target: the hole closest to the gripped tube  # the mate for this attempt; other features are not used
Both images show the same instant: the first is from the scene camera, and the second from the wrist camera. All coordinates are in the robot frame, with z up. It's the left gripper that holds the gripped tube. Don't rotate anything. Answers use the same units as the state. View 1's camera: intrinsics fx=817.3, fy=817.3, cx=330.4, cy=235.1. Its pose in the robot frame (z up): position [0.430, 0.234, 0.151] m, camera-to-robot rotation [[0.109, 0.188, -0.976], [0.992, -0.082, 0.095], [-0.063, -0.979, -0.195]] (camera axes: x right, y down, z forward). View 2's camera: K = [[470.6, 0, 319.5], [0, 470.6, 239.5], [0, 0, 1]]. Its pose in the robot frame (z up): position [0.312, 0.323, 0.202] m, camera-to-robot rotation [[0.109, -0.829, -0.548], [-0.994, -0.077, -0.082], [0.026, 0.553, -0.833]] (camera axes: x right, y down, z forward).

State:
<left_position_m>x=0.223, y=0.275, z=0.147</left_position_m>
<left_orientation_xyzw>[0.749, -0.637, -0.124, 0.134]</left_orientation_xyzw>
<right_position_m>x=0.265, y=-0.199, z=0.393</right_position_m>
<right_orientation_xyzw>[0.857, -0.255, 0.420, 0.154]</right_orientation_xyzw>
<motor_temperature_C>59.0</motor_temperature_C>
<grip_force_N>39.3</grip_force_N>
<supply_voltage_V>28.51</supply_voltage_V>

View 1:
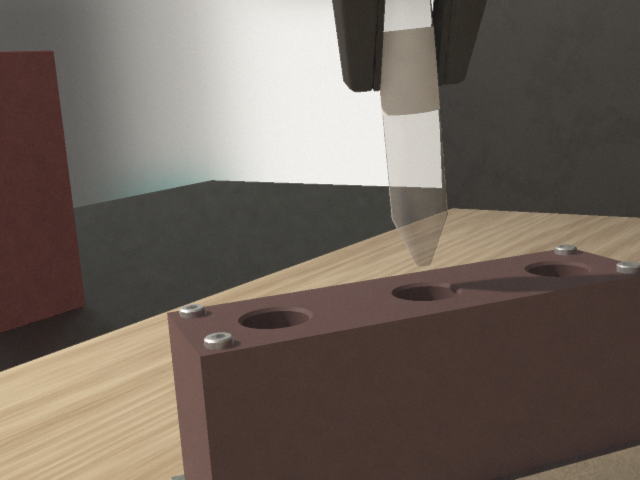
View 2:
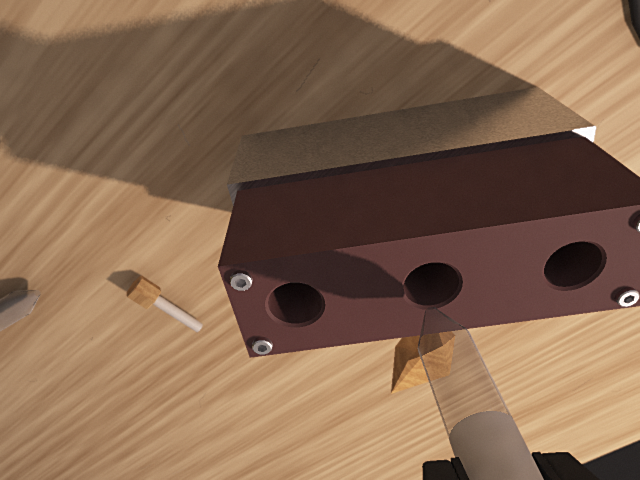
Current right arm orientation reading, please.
[0.857, -0.255, 0.420, 0.154]
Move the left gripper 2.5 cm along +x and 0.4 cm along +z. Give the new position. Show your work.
Now at x=0.223, y=0.275, z=0.147
Move by x=0.025, y=0.000, z=0.004
x: 0.223 + 0.025 = 0.248
y: 0.275 + 0.000 = 0.275
z: 0.147 + 0.004 = 0.151
Final answer: x=0.248, y=0.275, z=0.151
